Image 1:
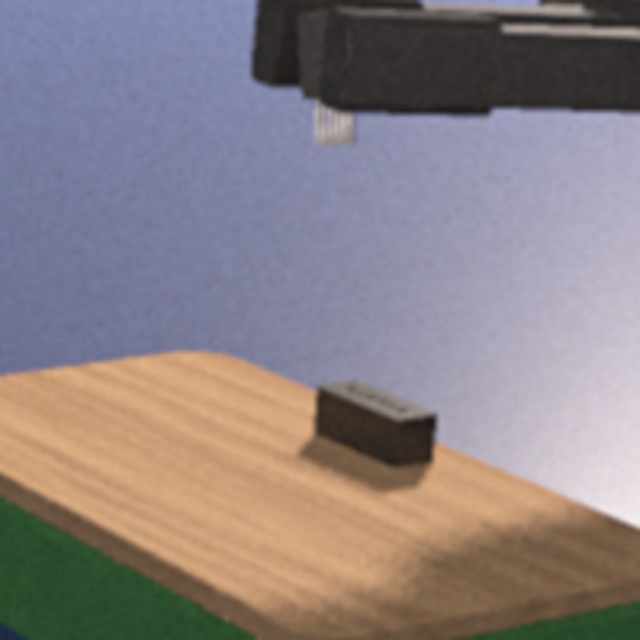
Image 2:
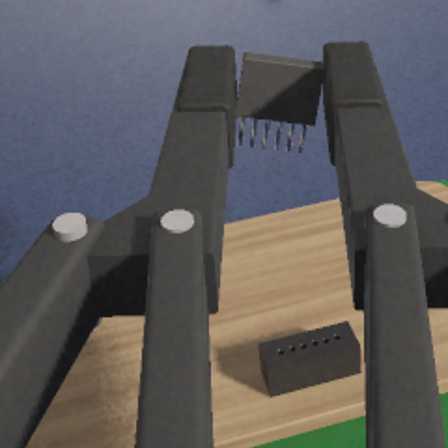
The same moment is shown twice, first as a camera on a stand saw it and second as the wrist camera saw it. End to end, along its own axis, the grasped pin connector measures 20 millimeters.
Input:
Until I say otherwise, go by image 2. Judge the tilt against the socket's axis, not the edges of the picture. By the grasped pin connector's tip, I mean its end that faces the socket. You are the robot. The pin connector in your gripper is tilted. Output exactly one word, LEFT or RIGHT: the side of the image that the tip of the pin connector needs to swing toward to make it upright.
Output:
RIGHT
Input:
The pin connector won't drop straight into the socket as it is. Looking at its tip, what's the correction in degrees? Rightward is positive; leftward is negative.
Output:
+13°
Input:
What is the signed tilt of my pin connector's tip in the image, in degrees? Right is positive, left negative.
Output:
-13°
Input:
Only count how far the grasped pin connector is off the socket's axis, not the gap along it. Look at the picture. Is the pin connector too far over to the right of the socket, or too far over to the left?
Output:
left
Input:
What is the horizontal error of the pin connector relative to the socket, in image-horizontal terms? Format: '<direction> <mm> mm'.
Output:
left 4.8 mm
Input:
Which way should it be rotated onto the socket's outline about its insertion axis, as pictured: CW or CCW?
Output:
CCW
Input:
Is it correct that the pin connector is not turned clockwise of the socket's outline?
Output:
No
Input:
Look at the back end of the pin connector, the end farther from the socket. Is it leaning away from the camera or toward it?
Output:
Away
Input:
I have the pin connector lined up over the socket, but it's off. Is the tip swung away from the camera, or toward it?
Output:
Toward the camera.
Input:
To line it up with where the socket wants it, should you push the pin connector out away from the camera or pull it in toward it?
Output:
Pull in
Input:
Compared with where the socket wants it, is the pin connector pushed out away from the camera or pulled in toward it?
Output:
Pushed out
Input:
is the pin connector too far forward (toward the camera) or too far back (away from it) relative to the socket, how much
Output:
too far back, 12.8 mm
